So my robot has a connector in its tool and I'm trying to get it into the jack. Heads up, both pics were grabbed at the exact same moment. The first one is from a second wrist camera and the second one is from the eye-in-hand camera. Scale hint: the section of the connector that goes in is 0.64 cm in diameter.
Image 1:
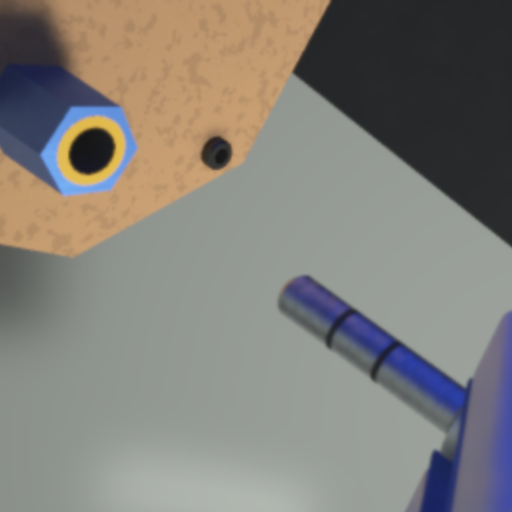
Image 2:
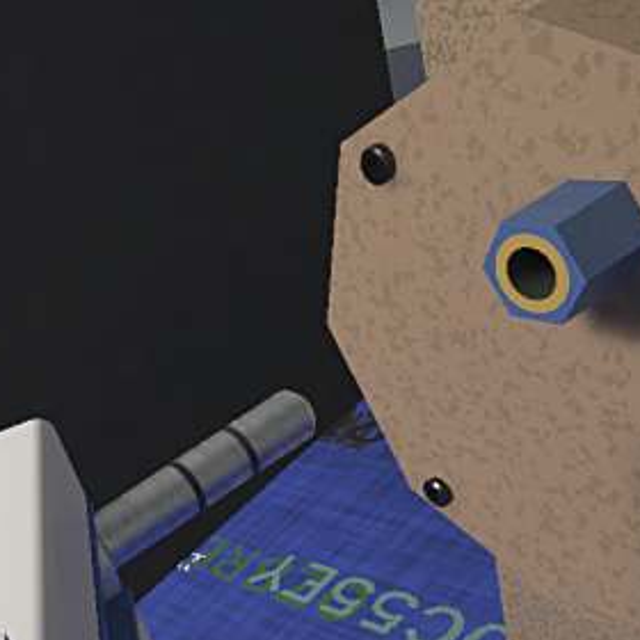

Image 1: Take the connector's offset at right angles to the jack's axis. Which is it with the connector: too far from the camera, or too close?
Too far from the camera, 1.1 mm.
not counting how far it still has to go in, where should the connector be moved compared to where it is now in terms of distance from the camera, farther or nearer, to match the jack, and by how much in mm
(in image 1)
nearer, 1.1 mm
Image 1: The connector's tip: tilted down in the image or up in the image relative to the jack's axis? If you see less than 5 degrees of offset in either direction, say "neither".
neither
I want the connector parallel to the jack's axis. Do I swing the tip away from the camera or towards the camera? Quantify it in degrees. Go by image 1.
1 degree towards
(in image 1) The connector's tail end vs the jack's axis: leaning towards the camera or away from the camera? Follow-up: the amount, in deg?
1 degree towards
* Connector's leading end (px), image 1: [290, 291]
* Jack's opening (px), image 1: [92, 151]
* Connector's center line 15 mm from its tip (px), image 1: [377, 354]
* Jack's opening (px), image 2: [531, 274]
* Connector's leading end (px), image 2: [301, 410]
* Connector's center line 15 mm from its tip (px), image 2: [198, 478]
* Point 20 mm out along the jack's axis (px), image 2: [403, 356]
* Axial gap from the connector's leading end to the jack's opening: 34.4 mm
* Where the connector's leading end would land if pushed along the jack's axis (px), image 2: [525, 265]
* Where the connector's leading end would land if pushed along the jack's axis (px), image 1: [95, 157]
